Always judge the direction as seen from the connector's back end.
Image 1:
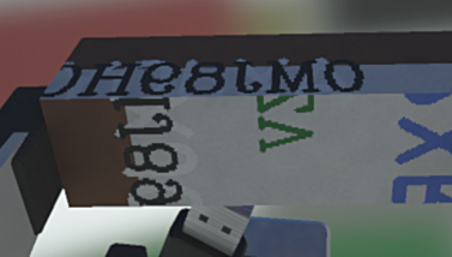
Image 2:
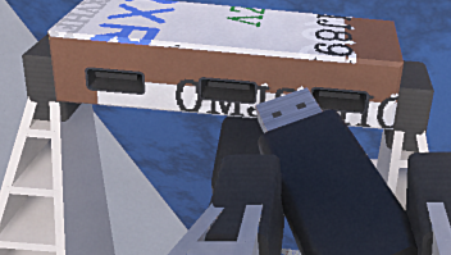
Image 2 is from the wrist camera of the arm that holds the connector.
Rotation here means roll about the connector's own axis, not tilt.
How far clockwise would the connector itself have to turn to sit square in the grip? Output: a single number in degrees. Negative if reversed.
7
